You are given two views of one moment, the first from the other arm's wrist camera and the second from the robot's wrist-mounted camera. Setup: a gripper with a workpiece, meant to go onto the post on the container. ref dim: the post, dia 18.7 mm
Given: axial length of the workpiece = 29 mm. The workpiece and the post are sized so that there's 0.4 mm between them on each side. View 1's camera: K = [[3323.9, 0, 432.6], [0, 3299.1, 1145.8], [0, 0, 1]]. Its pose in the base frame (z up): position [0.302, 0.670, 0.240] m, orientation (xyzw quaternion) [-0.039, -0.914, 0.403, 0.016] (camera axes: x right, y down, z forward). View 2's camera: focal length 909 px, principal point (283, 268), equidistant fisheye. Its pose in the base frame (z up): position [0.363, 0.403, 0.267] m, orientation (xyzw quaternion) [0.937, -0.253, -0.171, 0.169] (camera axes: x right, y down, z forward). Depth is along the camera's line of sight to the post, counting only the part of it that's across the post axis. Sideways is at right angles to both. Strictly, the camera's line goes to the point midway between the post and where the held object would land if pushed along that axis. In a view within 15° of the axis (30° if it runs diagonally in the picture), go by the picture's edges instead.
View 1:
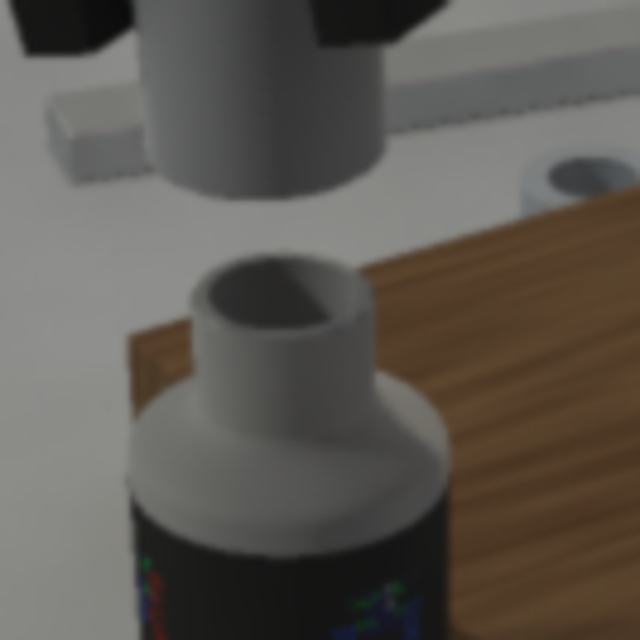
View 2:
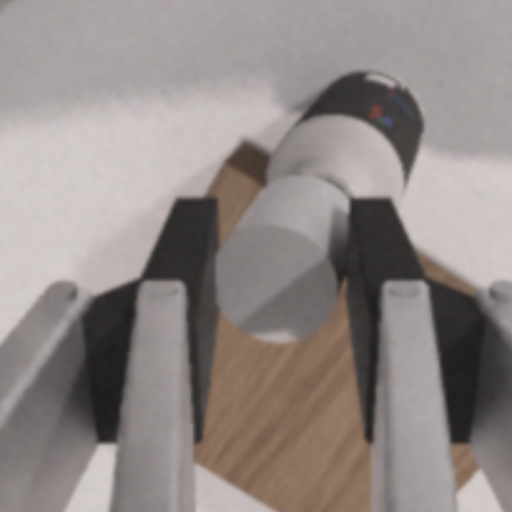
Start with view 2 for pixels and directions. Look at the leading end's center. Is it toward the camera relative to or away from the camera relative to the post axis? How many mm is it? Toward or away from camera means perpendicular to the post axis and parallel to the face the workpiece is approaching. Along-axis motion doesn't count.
1.7 mm toward

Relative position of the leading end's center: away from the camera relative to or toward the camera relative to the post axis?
Toward
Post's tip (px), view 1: (282, 293)
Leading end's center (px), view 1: (267, 148)
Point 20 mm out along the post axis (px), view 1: (275, 106)
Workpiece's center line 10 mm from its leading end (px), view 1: (261, 49)
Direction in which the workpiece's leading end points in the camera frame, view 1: [0.02, 0.74, 0.67]
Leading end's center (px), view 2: (304, 227)
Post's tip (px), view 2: (319, 209)
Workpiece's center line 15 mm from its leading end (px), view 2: (289, 255)
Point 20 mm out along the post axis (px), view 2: (300, 242)
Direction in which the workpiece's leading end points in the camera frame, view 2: [0.21, -0.40, 0.89]
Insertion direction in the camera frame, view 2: [0.24, -0.40, 0.88]
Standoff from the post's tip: 16.5 mm
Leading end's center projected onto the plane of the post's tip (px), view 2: (319, 201)
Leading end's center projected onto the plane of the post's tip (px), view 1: (272, 301)

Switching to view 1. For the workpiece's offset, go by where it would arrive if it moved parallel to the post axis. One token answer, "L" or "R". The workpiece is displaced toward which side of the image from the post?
L

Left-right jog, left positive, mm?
-1.0 mm

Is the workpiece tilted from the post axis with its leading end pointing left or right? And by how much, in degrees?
1° right
